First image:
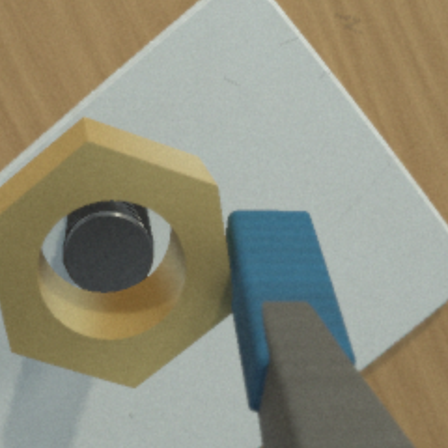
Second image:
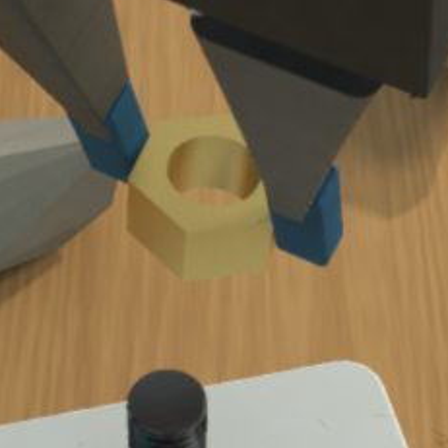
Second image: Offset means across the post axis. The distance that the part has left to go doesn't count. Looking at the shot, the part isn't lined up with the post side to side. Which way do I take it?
Left
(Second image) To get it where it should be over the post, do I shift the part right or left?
left
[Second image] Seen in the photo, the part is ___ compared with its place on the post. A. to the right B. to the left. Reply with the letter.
A
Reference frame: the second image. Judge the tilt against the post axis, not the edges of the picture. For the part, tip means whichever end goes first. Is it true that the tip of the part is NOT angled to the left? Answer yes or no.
no
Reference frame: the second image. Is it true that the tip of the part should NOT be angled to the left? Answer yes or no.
yes
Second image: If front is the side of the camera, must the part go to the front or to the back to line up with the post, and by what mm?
To the front, 15 mm.
